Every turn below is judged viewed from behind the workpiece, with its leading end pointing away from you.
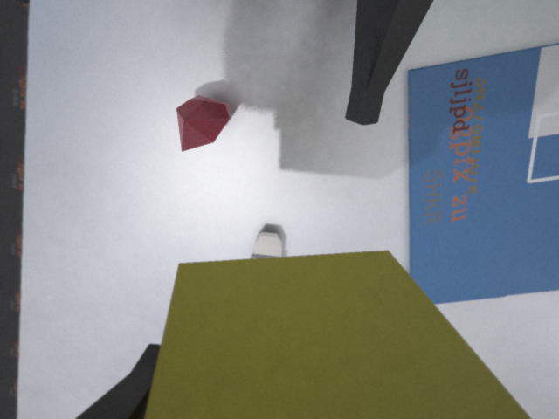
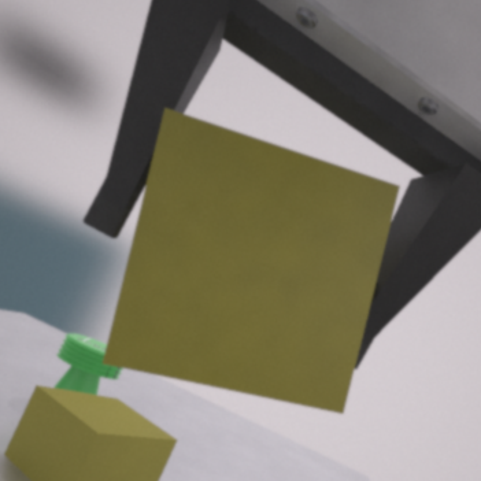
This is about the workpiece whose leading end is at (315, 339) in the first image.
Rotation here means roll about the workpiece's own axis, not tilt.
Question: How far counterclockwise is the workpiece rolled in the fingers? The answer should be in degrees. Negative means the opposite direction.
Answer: -14
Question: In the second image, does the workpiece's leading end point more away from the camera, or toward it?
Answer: Toward
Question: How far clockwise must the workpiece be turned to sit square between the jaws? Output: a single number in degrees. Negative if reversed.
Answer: -14
